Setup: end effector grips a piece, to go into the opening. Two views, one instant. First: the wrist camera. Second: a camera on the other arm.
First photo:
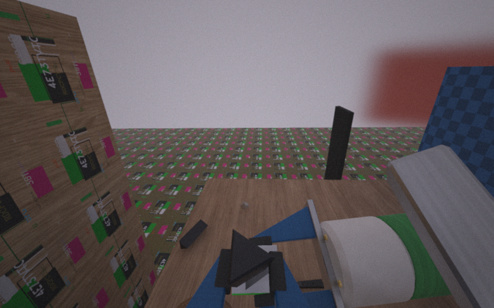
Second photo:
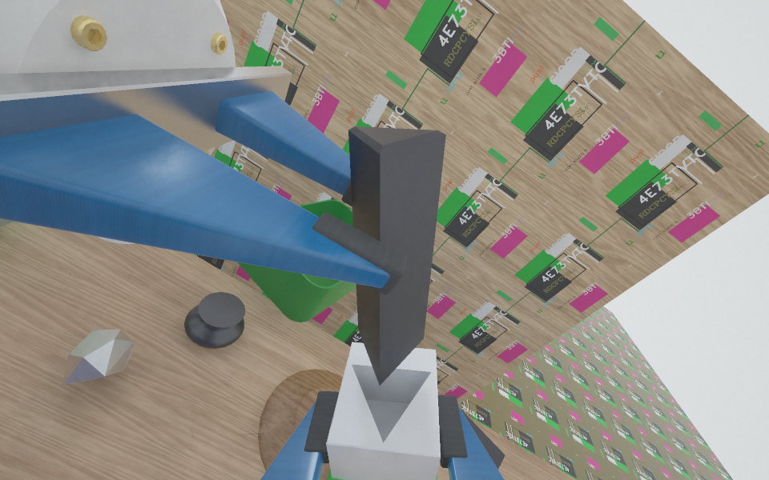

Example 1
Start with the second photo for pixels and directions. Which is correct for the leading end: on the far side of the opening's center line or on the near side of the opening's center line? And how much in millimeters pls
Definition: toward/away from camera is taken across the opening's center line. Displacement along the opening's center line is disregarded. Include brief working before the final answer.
Leading end at (387, 351), opening at (388, 389)
Gap along the axis ≈ 11.4 mm
Pushed straight in, it lands at (386, 371)
Its miss has a component of 17.6 px to the far side
Scale that way ≈ 2.46 px/mm
Offset = 17.6 / 2.46 = 7.2 mm
Final answer: Far side, 7.2 mm

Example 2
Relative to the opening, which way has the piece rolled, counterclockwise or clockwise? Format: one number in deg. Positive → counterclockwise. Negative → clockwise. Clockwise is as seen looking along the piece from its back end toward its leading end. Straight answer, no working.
-4

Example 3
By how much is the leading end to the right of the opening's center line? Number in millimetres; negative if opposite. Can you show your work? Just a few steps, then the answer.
Leading end at (387, 351), opening at (388, 389)
Gap along the axis ≈ 11.4 mm
Pushed straight in, it lands at (386, 371)
Its miss has a component of 2.4 px left
Scale that way ≈ 2.72 px/mm
Offset = 2.4 / 2.72 = 0.9 mm
Final answer: -0.9
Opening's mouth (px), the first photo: (255, 267)
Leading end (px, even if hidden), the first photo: (247, 268)
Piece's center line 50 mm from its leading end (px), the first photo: (246, 261)
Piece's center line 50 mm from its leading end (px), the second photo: (389, 229)
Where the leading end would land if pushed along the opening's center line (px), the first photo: (247, 270)
